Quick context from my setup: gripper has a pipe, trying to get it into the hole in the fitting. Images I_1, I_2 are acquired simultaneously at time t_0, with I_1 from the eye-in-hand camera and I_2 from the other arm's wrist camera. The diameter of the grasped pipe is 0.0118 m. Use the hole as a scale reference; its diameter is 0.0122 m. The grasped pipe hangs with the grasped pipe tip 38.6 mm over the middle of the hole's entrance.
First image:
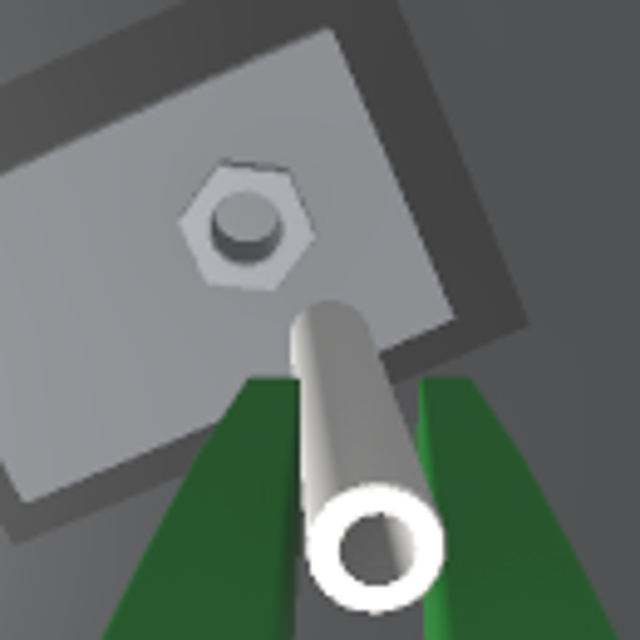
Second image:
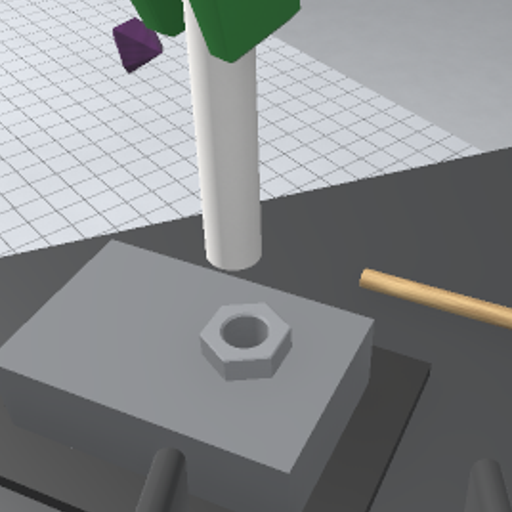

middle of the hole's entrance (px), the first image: (247, 229)
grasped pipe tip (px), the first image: (330, 340)
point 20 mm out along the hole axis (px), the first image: (247, 250)
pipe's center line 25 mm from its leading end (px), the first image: (339, 381)
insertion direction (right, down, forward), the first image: [-0.08, -0.20, 0.98]
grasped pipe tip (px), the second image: (234, 253)
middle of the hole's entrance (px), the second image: (245, 330)
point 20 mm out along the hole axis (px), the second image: (241, 272)
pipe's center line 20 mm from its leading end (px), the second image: (229, 171)
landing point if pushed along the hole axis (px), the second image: (244, 373)
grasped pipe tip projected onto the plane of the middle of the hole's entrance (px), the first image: (316, 285)
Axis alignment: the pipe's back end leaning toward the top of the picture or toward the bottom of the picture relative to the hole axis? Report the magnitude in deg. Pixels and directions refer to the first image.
2.0 degrees up
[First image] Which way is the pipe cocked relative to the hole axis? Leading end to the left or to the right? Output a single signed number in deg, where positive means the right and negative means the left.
0.9
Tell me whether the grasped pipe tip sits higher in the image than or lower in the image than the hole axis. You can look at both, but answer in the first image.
lower
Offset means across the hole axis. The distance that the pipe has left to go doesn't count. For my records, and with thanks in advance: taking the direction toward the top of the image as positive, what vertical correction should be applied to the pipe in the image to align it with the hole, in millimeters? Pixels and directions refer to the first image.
+10.1 mm
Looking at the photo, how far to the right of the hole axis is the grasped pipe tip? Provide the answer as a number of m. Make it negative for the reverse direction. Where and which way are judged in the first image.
0.0118
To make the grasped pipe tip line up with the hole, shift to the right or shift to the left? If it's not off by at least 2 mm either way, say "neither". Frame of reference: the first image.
left
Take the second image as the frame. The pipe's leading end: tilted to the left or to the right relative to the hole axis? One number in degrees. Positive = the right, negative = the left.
-1.1
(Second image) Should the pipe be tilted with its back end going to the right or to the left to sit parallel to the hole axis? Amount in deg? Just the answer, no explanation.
1.1 degrees left
